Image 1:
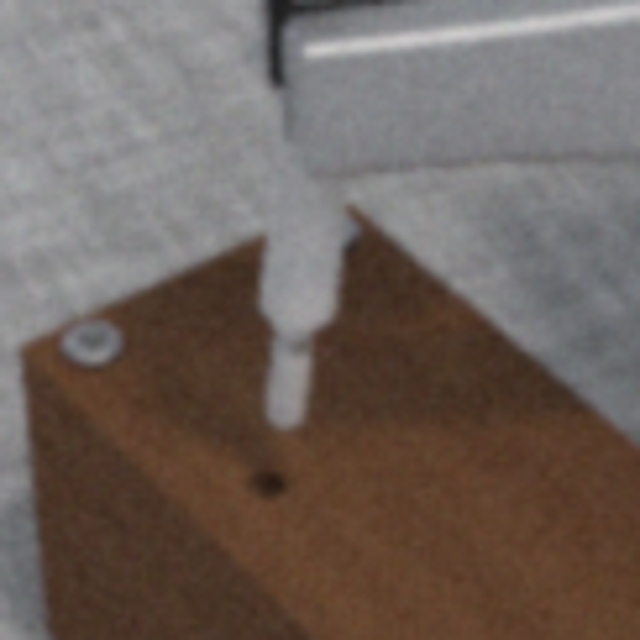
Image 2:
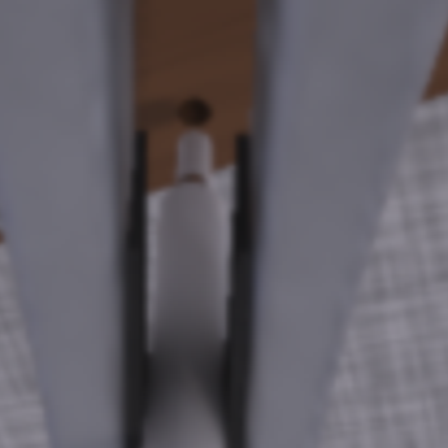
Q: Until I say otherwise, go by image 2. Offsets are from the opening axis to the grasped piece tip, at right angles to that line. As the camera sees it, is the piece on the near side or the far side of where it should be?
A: the near side

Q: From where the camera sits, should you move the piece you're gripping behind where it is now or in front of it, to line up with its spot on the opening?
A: Behind

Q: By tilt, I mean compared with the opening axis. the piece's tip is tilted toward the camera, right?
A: no

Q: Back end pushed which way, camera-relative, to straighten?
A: Away from the camera.

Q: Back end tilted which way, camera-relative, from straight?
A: Toward the camera.
